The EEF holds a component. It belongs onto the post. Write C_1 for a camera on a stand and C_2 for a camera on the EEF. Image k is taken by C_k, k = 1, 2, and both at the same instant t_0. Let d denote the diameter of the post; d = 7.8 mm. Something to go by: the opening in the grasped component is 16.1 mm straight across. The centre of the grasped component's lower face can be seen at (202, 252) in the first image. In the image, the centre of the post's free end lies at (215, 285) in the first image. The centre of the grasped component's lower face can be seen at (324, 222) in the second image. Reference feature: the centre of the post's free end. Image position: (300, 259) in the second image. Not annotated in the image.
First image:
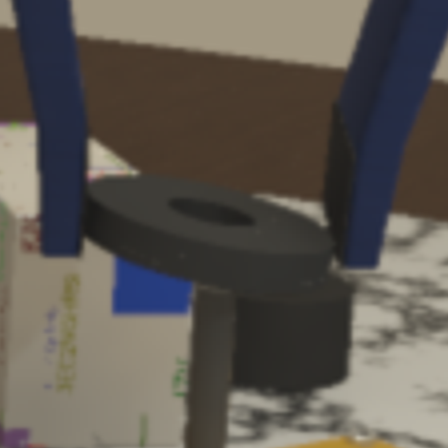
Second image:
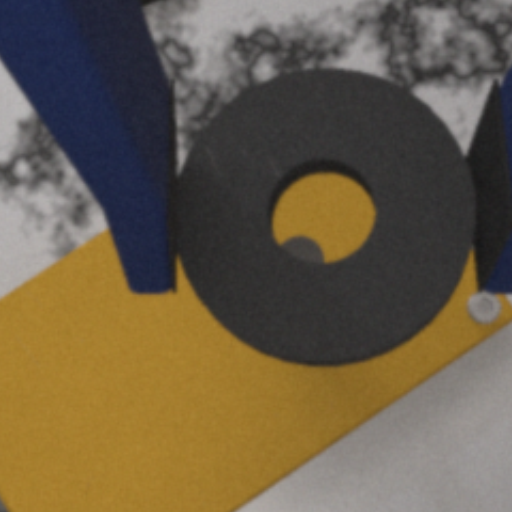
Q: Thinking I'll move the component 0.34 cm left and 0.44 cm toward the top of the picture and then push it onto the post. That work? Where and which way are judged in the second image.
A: No. That move goes the wrong way. Tilt the component's top 8 degrees right and 2 degrees toward the bottom of the picture, pivoting on its leading end. Shift the component 0.34 cm left and 0.44 cm toward the bottom of the picture. Then guide it straight on.
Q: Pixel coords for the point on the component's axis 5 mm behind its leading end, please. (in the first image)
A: (208, 225)
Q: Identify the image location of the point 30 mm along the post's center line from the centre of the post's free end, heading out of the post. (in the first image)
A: (226, 123)
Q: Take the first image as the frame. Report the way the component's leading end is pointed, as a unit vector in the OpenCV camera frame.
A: [-0.20, 0.97, 0.13]
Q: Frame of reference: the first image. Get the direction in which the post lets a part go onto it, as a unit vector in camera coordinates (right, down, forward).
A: [-0.06, 0.99, 0.10]
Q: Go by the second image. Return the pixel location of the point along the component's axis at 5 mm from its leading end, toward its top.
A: (322, 214)
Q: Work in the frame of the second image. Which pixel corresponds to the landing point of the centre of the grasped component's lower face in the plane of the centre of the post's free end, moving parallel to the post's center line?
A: (320, 232)
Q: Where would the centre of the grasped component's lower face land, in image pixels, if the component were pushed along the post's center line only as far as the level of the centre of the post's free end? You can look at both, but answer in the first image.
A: (199, 291)
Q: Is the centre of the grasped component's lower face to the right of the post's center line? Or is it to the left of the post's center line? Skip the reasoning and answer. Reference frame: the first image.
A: left
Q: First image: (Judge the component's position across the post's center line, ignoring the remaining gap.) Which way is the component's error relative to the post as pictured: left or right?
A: Left
